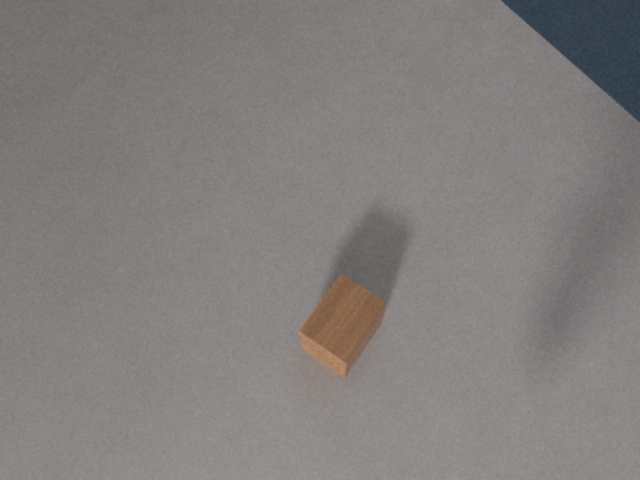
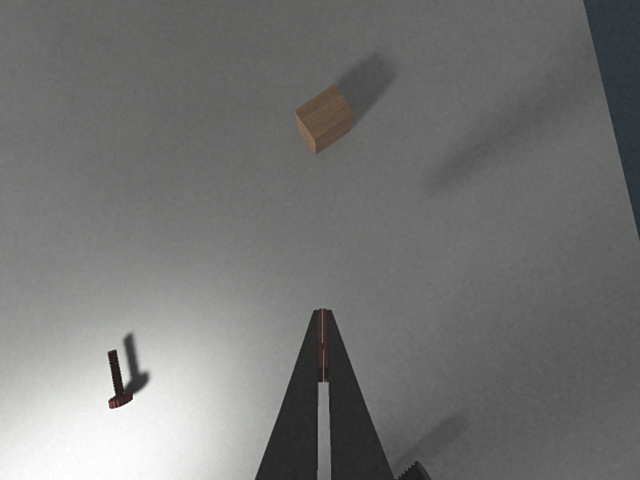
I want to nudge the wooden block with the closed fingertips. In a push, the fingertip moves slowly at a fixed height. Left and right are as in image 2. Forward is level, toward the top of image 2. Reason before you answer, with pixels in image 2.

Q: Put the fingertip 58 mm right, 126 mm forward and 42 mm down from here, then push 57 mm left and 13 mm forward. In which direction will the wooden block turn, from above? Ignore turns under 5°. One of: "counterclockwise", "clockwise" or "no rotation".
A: Center of mass: [324, 121]
Path: [407, 114] to [323, 95]
Looking along the push, its line passes 14 mm right of the center of mass.
Pushing on the right turns it counterclockwise.
Answer: counterclockwise
